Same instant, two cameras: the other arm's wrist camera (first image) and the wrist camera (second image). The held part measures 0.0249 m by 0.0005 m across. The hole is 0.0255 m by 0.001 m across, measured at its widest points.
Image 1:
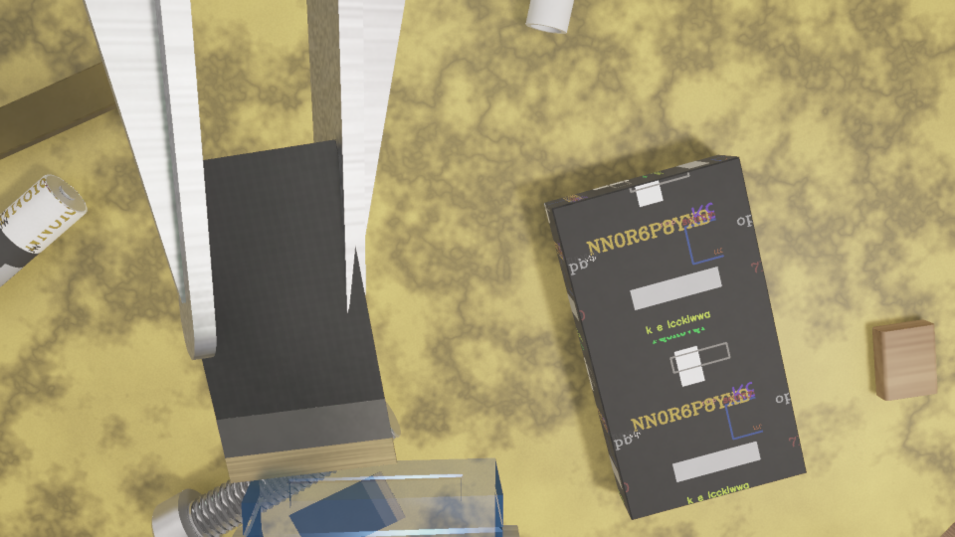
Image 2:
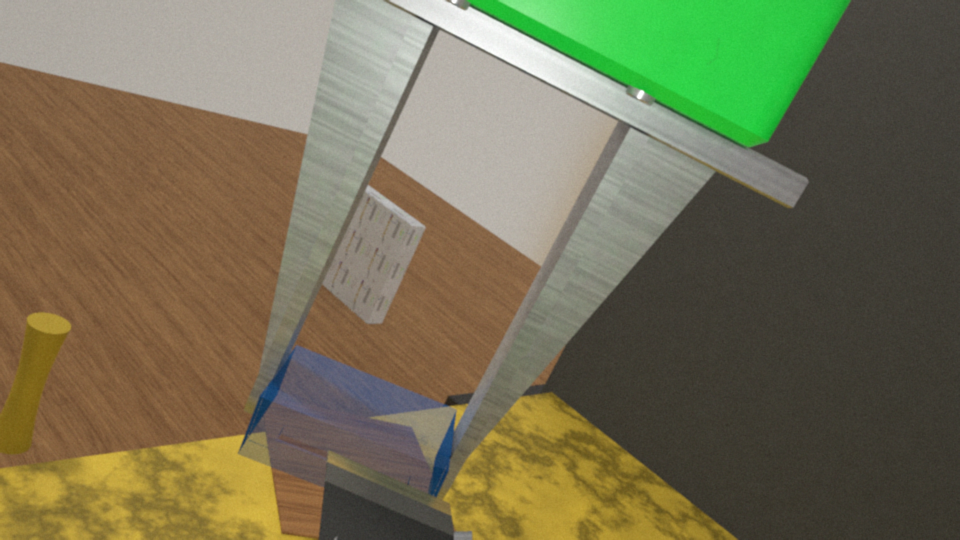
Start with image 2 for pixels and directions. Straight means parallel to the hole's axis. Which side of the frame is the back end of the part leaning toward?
Right

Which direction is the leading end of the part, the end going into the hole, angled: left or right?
left

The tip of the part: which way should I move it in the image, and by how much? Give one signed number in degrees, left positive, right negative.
-9°

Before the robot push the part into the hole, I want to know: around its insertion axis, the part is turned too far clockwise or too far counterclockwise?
Too far clockwise

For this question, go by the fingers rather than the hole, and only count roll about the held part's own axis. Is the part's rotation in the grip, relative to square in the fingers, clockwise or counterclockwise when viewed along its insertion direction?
Clockwise

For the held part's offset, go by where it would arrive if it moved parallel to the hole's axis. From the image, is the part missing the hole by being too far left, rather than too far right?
No
